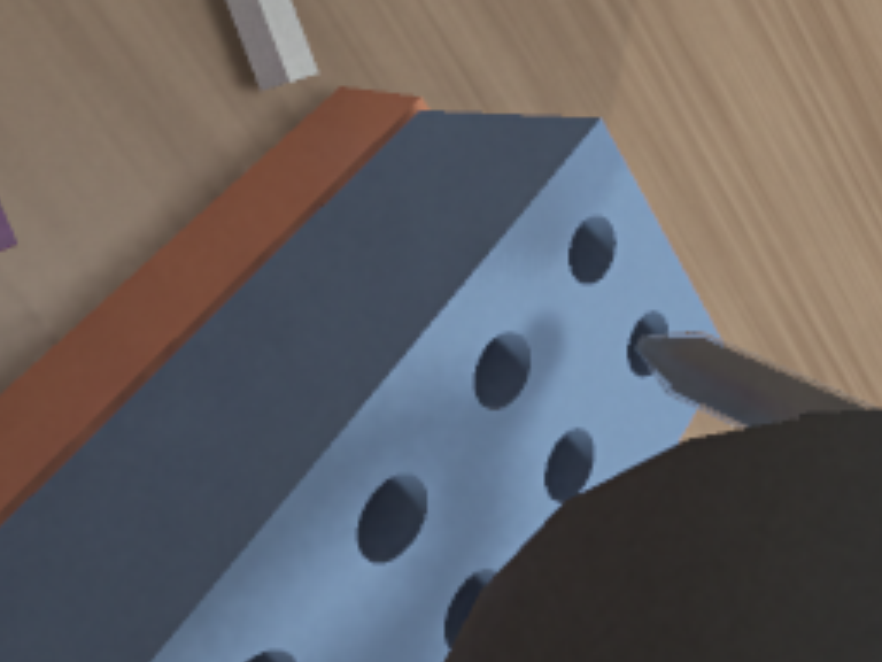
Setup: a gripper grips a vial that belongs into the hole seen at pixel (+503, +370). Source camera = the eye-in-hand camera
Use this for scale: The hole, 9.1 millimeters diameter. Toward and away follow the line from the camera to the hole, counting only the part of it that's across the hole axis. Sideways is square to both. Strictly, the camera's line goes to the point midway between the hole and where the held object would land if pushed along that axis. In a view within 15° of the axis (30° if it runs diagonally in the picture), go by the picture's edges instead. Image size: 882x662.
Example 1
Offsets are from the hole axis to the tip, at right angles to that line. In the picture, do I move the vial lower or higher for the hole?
Move it lower in the picture.
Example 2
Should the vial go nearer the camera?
Yes
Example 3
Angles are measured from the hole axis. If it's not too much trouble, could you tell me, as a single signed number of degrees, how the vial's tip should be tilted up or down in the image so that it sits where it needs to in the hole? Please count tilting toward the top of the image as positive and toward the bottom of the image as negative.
-13°
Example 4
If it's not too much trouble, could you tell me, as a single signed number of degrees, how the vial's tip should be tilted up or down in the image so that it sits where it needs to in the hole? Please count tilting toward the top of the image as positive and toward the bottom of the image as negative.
-13°
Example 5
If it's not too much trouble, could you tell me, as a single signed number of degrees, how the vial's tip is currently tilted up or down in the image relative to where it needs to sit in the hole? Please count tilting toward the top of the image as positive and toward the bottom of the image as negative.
+13°
